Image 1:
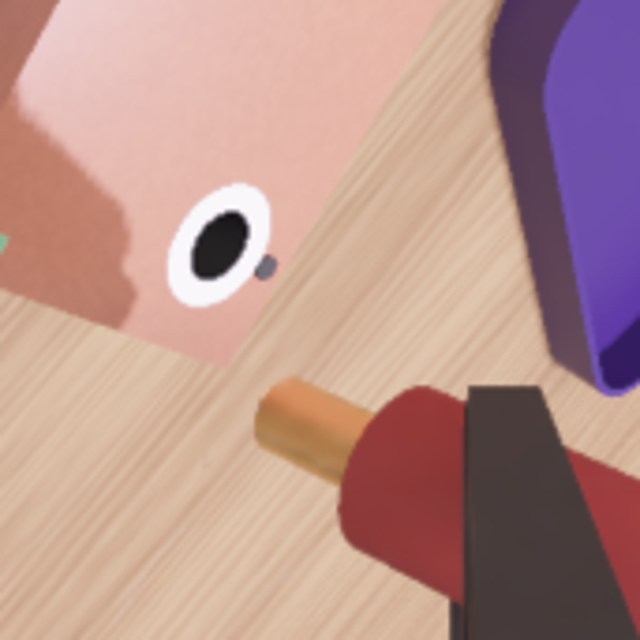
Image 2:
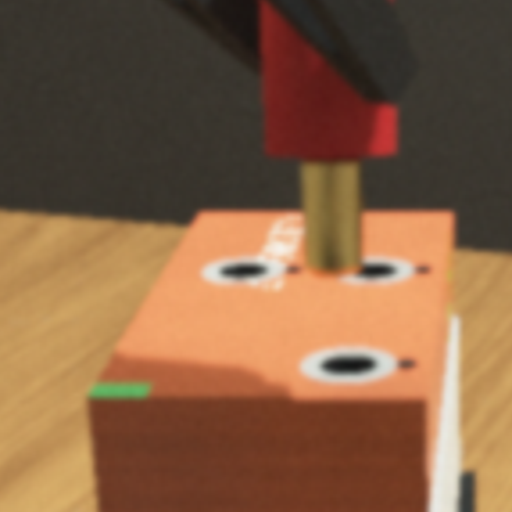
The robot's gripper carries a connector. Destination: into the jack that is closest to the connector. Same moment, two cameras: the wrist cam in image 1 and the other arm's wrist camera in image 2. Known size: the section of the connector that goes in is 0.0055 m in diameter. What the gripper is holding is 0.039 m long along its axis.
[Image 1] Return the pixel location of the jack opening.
(219, 246)

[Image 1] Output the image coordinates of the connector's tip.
(273, 410)

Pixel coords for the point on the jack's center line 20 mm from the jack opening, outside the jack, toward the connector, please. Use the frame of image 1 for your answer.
(417, 386)

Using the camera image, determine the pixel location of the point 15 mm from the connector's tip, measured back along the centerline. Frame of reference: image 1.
(445, 493)

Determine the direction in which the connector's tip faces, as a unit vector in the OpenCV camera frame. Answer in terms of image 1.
[-0.75, -0.40, 0.53]

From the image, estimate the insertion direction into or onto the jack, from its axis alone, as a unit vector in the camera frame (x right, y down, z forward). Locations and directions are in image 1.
[-0.67, -0.55, 0.50]

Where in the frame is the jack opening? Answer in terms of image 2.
(348, 365)

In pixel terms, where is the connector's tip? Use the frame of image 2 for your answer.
(334, 274)

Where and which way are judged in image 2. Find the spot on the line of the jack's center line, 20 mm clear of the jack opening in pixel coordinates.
(341, 163)

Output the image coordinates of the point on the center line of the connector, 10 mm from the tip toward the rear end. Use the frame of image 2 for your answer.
(331, 163)

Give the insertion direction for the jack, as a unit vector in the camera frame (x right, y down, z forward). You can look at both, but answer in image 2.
[0.01, 0.93, 0.36]

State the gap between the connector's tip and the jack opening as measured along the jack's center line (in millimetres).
11.4 mm

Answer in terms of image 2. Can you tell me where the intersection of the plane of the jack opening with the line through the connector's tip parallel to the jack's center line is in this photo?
(338, 392)

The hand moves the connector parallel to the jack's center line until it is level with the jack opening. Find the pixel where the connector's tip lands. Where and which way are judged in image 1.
(168, 329)

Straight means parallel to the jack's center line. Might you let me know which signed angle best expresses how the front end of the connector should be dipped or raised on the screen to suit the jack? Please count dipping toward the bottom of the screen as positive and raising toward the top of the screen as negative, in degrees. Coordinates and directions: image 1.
-9.5°

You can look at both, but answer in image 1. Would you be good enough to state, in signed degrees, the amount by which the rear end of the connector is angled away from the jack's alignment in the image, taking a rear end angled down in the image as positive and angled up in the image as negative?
-9.5°
